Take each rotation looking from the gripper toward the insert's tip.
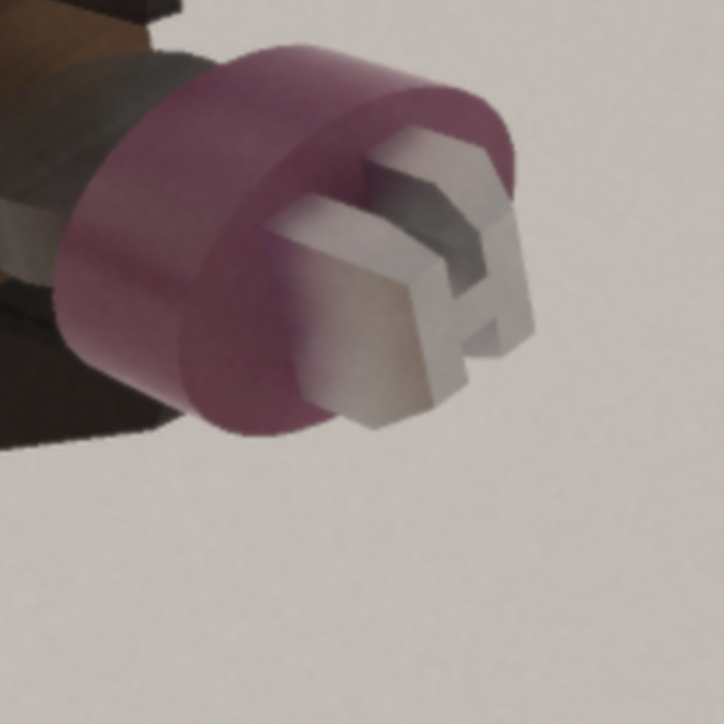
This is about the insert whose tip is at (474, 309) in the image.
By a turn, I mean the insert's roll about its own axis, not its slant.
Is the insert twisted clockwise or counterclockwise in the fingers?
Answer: clockwise
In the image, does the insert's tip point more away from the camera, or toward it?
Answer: toward
